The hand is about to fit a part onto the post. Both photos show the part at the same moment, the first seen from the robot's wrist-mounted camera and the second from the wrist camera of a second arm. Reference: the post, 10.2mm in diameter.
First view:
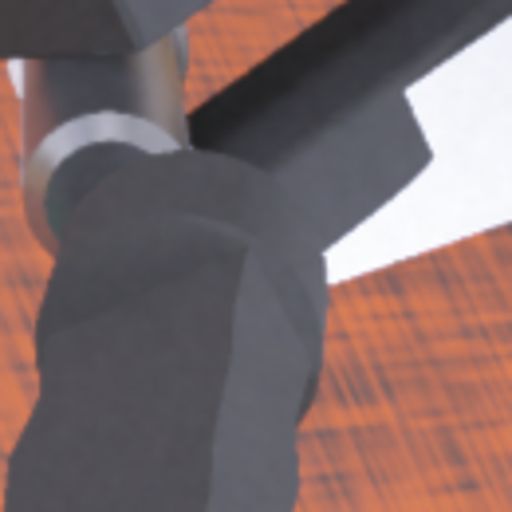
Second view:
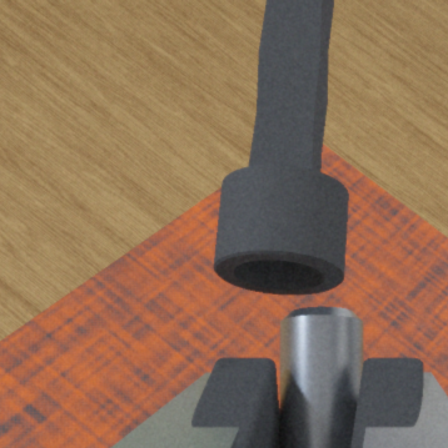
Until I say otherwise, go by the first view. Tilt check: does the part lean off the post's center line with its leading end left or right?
Right

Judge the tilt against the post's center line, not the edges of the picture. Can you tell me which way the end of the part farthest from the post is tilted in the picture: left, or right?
Left

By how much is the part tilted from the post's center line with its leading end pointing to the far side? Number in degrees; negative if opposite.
1

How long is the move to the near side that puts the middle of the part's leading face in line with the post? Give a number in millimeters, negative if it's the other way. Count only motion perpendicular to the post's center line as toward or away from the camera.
3.6
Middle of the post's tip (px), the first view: (110, 203)
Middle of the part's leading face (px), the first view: (193, 279)
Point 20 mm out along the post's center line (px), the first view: (120, 329)
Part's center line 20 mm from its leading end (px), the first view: (166, 414)
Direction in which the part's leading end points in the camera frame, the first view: [0.00, -0.44, 0.90]
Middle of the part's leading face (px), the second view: (279, 275)
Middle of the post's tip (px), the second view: (321, 312)
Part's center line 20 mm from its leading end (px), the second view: (290, 128)
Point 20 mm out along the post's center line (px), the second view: (321, 159)
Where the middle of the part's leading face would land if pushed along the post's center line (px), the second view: (279, 309)
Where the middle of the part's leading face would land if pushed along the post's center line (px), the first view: (189, 254)

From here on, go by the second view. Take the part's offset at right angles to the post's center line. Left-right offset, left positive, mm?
5.2 mm

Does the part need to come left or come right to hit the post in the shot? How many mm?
Right, 5.2 mm
